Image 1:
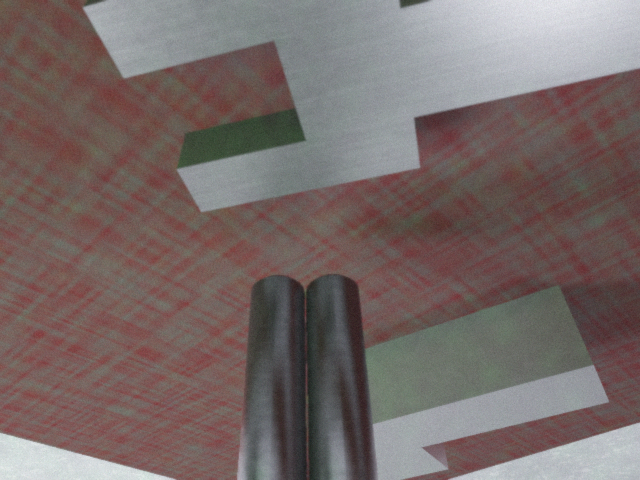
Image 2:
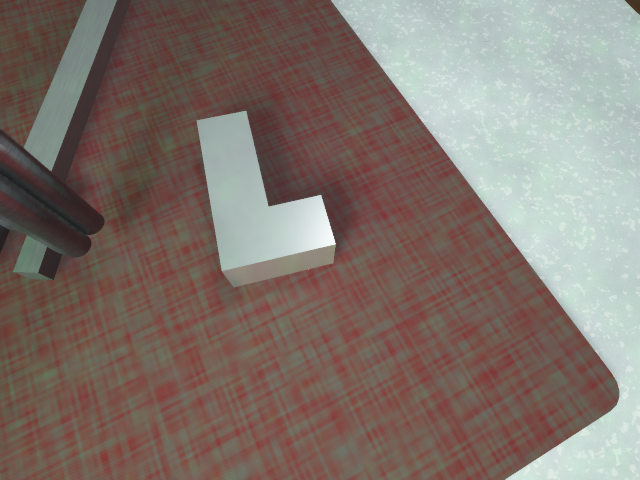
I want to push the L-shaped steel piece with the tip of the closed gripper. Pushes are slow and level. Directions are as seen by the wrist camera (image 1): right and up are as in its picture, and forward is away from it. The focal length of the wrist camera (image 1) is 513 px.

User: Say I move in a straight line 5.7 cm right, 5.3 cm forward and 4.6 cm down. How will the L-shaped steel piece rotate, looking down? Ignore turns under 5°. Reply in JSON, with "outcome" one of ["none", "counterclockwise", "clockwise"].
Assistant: {"outcome": "clockwise"}

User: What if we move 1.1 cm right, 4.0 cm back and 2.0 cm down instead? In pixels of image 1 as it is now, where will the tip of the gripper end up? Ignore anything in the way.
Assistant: (365, 448)
